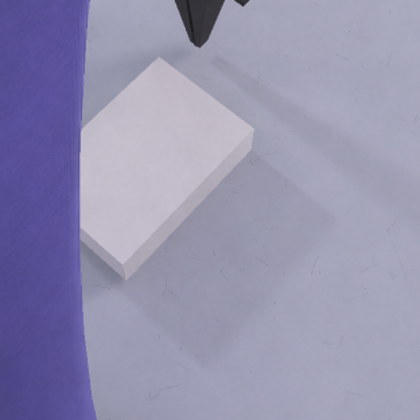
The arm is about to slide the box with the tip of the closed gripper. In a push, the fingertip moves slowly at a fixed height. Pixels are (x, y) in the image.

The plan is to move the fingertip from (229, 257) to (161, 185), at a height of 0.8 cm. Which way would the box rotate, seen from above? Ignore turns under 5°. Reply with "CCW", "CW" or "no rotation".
no rotation
